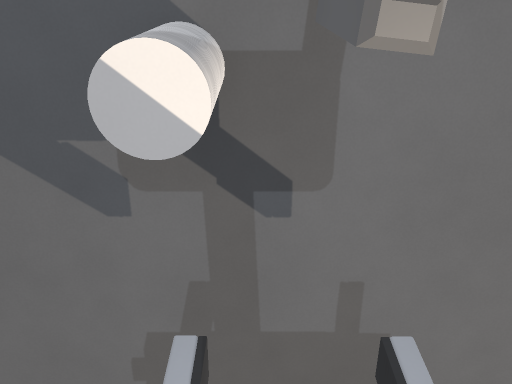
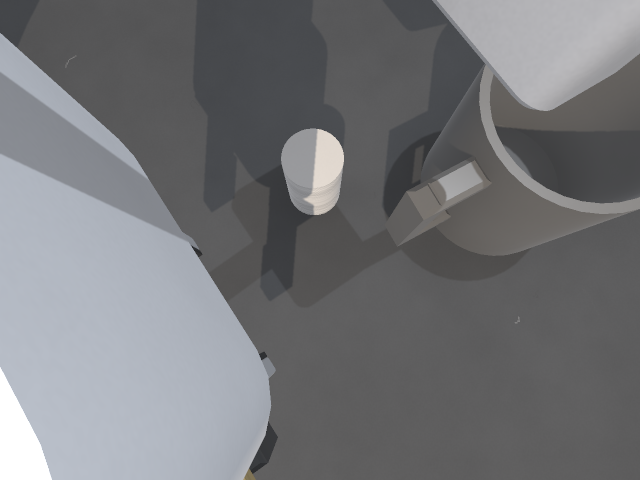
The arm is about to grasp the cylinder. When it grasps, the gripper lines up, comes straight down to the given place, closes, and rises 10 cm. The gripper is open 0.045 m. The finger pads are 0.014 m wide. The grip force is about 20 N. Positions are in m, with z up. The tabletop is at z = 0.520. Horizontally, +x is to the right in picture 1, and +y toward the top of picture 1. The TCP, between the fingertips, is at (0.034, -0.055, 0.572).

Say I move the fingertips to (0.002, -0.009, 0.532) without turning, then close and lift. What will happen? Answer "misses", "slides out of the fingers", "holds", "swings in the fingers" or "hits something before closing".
misses

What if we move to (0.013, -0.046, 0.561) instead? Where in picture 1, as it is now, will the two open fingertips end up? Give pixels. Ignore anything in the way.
(138, 301) and (299, 302)

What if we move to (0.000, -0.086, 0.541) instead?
(125, 360) and (253, 360)

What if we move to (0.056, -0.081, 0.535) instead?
(284, 335) and (409, 336)
